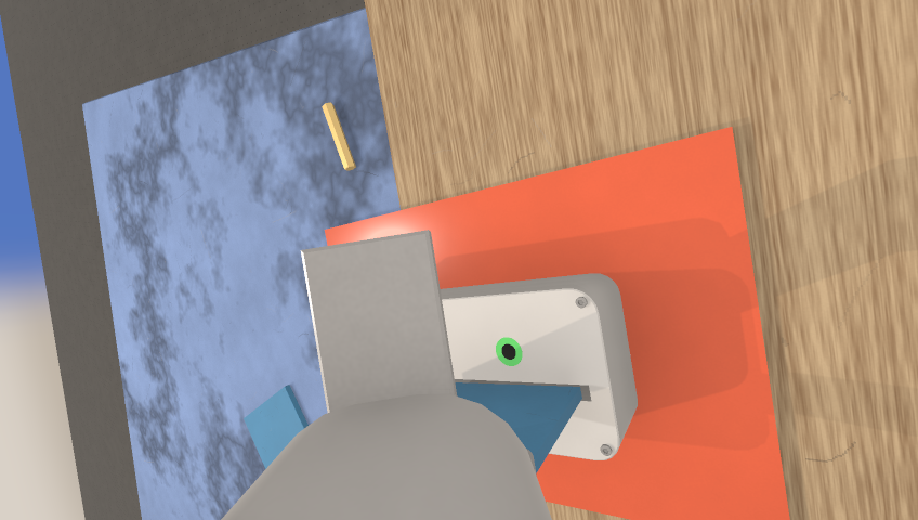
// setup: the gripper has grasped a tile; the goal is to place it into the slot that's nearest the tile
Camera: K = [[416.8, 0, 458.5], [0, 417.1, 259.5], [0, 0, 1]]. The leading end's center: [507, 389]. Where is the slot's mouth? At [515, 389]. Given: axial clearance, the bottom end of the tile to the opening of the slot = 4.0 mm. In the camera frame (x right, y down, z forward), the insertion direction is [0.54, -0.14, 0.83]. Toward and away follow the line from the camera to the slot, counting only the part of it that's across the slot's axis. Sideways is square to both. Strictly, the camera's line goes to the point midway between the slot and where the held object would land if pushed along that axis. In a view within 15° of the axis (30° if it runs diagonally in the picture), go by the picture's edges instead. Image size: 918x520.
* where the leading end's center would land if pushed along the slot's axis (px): [511, 385]

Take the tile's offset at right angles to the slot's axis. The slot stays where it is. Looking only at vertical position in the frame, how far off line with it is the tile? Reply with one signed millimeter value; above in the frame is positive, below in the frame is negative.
+2.0 mm

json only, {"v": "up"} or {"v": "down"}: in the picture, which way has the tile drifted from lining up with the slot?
{"v": "up"}
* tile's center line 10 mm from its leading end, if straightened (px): [496, 399]
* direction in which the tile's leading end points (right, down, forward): [0.51, -0.15, 0.85]
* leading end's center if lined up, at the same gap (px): [511, 392]
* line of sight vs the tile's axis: 35.2°
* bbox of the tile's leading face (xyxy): [445, 381, 582, 398]
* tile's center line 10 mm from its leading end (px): [497, 399]

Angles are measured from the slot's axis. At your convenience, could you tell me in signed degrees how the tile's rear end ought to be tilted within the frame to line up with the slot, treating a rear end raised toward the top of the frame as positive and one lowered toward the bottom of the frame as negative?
+1.9°

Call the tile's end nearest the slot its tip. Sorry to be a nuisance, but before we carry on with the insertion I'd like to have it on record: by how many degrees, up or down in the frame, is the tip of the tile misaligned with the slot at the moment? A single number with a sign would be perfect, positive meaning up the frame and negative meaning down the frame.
+1.9°
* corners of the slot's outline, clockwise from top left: [452, 378], [588, 385], [591, 401], [455, 392]
